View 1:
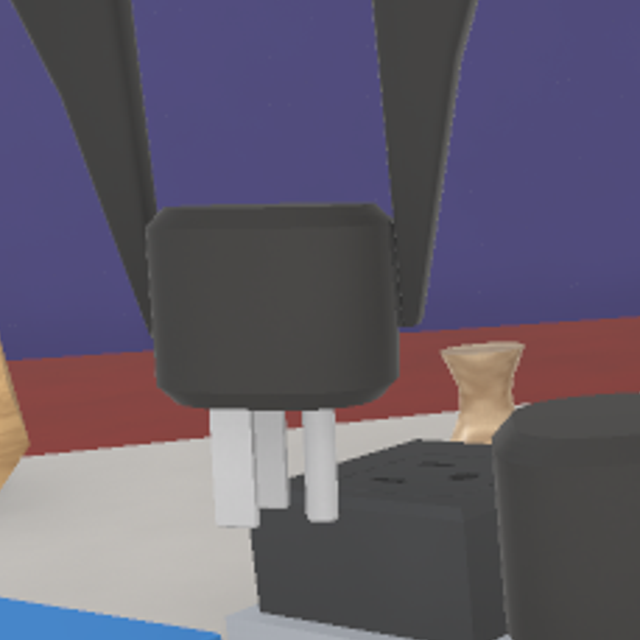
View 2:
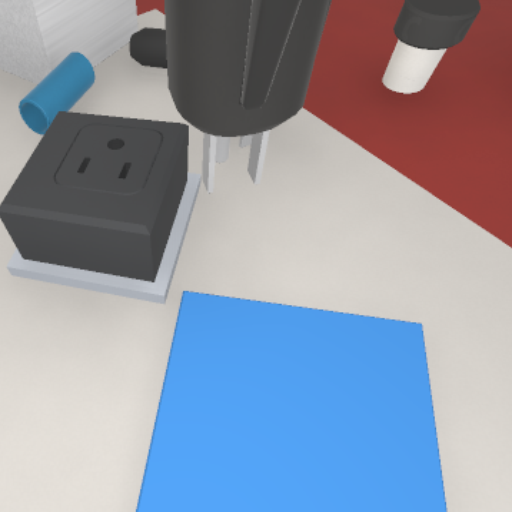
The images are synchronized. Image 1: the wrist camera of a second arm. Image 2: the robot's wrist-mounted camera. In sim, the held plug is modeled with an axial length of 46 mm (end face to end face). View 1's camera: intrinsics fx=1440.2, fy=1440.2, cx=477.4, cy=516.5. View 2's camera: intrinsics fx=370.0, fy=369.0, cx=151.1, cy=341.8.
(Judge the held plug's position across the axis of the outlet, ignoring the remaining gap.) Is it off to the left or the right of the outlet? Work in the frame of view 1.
left
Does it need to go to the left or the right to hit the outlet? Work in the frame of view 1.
right
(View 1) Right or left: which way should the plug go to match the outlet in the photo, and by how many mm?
Right, 24.5 mm
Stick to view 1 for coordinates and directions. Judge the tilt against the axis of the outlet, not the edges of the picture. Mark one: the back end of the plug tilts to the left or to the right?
right
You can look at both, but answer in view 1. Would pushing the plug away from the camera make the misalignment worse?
No
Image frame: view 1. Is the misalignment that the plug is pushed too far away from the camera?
No
